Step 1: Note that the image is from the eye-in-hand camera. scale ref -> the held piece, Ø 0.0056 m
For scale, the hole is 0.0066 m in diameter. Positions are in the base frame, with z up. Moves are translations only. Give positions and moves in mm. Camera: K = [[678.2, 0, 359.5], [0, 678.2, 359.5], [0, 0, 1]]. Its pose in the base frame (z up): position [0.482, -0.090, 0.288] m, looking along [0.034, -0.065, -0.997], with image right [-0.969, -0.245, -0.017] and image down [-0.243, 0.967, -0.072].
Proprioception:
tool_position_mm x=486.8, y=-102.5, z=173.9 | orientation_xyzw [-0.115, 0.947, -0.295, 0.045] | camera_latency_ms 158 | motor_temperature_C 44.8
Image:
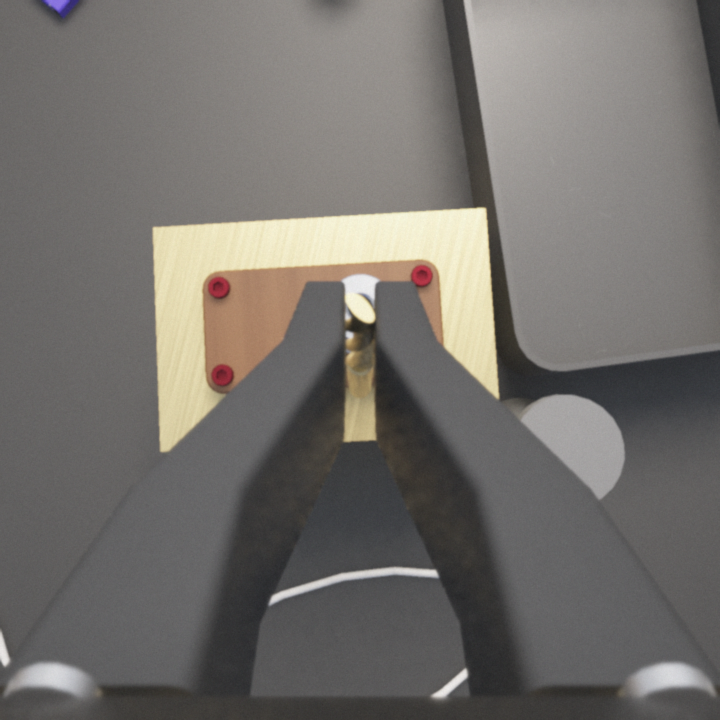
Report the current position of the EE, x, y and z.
x=486.8, y=-102.5, z=173.9

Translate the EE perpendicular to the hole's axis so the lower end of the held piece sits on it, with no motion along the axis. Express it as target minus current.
x=5.1, y=-20.5, z=0.0
